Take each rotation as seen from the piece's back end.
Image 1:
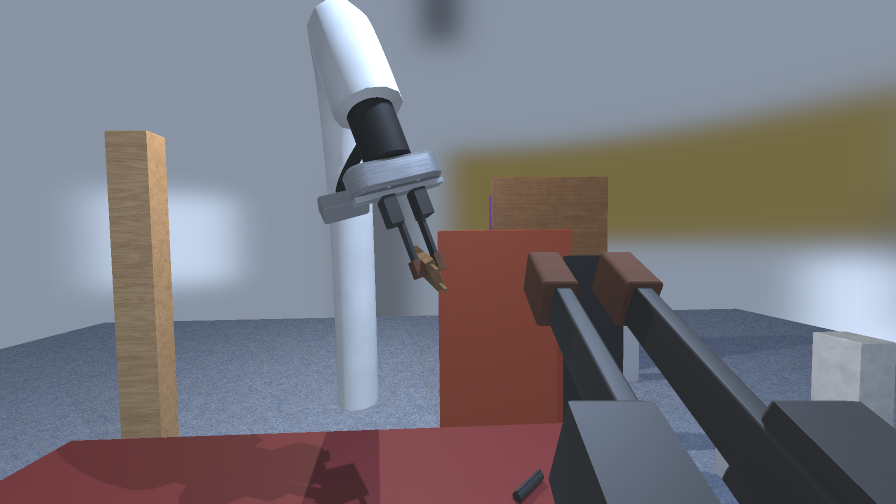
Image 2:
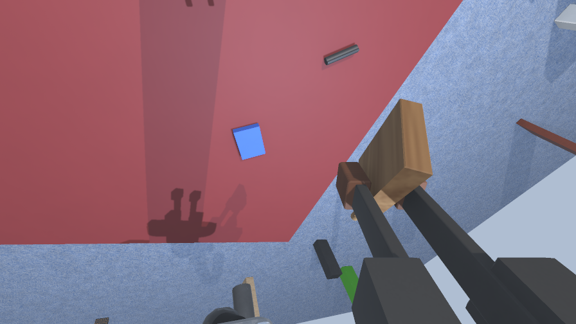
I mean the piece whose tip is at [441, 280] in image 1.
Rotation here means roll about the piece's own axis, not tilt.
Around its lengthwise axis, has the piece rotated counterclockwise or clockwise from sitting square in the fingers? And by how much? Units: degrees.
15 deg clockwise
